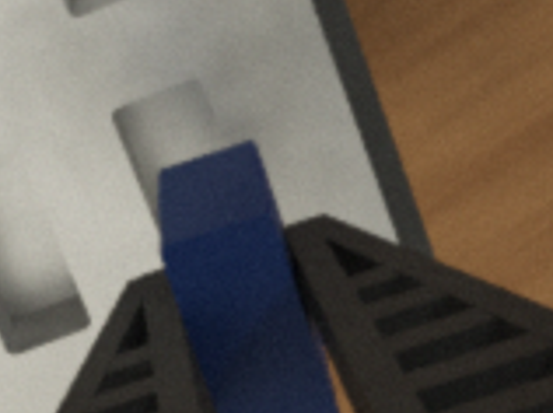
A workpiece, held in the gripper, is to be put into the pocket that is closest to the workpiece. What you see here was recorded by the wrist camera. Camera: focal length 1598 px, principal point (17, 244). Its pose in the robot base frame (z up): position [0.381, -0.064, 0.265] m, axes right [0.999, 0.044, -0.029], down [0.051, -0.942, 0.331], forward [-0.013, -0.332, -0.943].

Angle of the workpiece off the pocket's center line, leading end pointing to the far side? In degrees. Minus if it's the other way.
0
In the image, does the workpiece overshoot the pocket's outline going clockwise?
Yes.
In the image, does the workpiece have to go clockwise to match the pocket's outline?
No.
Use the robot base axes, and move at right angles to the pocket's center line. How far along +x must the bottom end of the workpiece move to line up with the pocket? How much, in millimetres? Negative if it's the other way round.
-3
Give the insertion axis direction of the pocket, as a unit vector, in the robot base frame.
[0.00, 0.00, -1.00]
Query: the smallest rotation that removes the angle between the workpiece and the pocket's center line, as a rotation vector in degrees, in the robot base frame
[-1, 3, 0]
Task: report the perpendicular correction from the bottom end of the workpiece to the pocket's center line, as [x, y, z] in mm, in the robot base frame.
[-3.0, -0.9, 0.0]
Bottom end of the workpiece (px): (241, 258)
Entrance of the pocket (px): (191, 187)
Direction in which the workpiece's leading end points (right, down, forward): [0.08, -0.35, 0.93]
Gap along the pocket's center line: 27 mm
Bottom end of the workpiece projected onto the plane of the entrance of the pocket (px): (217, 180)
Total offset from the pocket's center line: 3 mm
